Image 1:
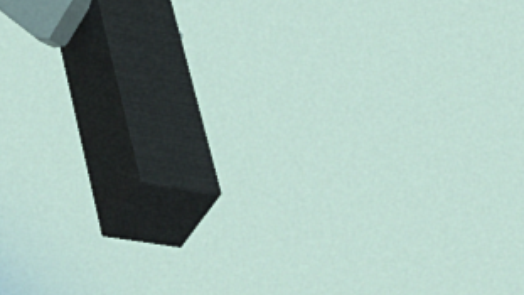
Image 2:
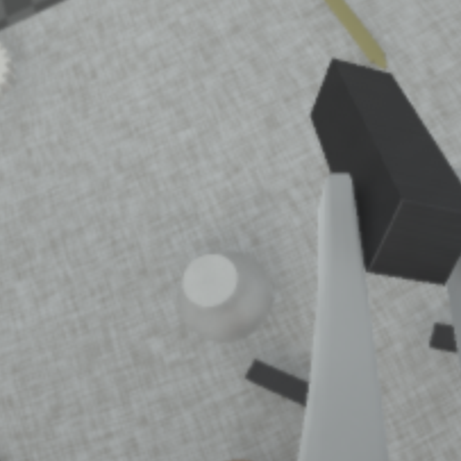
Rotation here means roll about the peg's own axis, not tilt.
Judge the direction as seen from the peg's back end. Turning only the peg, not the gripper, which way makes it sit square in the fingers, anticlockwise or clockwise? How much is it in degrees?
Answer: 17.1 degrees anticlockwise
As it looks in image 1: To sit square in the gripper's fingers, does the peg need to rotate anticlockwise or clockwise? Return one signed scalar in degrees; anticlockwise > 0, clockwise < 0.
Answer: -17.1
